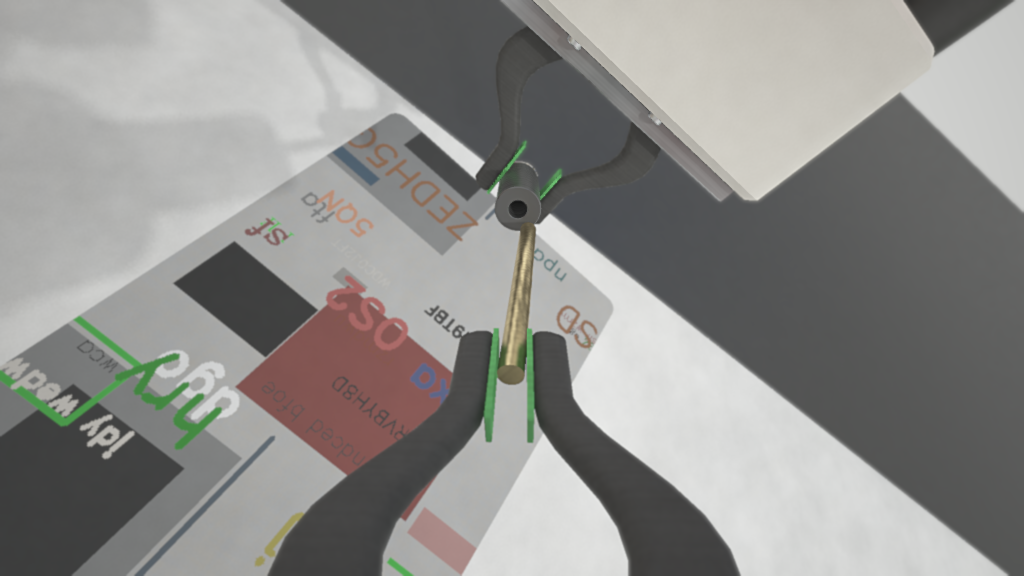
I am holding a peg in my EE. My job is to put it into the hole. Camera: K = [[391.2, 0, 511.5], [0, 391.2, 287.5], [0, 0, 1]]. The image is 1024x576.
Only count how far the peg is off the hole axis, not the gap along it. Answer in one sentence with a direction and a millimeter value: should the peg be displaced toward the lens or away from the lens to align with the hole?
It should be displaced 7 mm toward the lens.
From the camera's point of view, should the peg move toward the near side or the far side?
Toward the near side.
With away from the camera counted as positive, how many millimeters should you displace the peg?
-7 mm
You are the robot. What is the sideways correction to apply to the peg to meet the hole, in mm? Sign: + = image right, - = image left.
-4 mm
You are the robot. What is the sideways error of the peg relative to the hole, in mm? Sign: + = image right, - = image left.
+4 mm
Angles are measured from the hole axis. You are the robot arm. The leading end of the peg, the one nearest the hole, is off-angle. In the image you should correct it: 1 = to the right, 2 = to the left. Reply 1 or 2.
2
